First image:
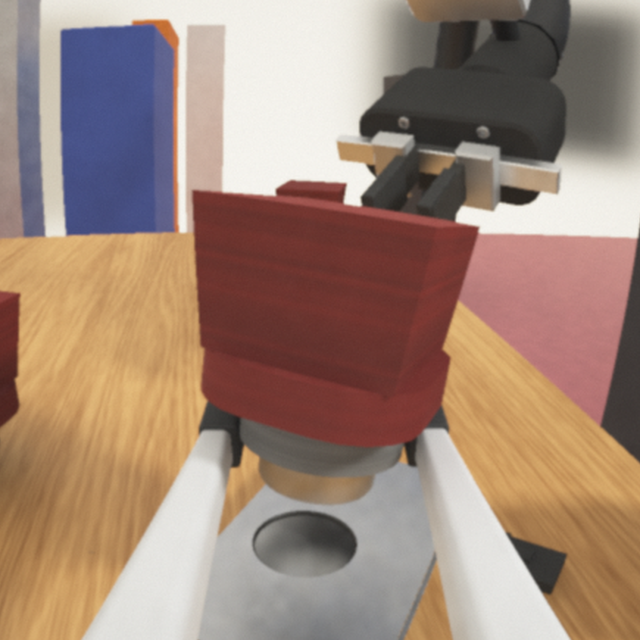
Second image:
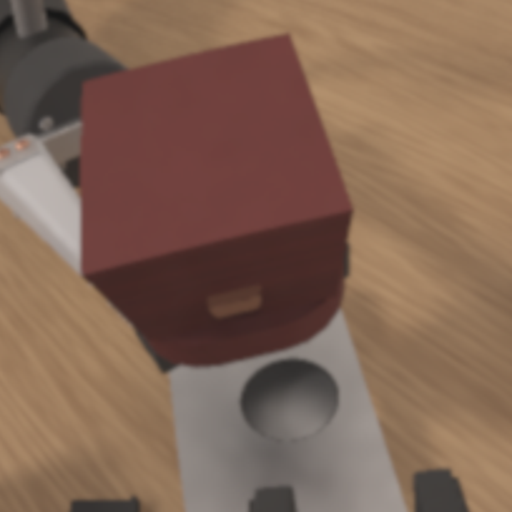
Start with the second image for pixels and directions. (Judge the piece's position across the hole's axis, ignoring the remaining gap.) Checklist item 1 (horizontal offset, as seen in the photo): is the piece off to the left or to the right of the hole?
Left
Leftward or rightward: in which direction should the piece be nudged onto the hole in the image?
Rightward
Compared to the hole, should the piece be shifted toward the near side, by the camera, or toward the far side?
Toward the near side, 10.3 mm.
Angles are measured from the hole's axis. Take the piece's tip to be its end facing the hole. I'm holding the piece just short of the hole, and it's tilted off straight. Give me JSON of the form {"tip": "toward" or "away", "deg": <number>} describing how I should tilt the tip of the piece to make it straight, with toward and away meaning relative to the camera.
{"tip": "toward", "deg": 9.4}
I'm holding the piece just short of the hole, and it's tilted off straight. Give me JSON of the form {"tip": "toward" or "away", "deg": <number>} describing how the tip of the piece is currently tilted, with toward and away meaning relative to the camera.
{"tip": "away", "deg": 9.4}
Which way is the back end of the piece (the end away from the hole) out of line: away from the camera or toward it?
Toward it
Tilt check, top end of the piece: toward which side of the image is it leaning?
Left
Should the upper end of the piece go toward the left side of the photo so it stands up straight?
No
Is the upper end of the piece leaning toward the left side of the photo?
Yes
